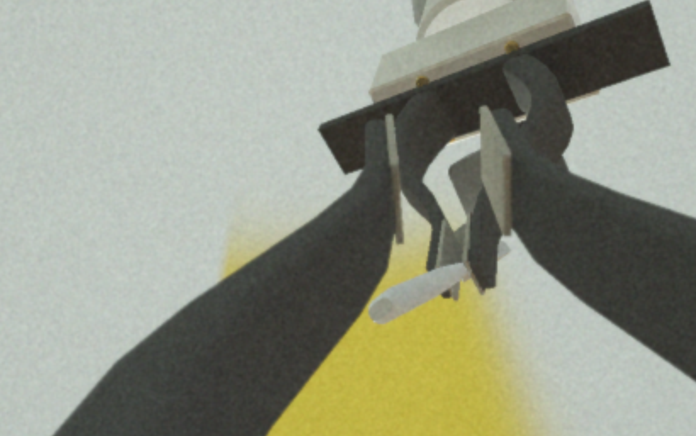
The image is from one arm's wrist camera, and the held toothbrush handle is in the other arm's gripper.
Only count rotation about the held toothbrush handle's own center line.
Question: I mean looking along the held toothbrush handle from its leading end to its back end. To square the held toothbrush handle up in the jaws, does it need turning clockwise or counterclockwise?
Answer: Clockwise
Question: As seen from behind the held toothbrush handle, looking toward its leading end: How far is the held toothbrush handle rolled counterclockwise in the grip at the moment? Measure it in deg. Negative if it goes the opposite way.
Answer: -22
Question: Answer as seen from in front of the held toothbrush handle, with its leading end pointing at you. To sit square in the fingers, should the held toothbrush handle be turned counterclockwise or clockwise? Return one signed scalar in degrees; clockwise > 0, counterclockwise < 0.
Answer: 22
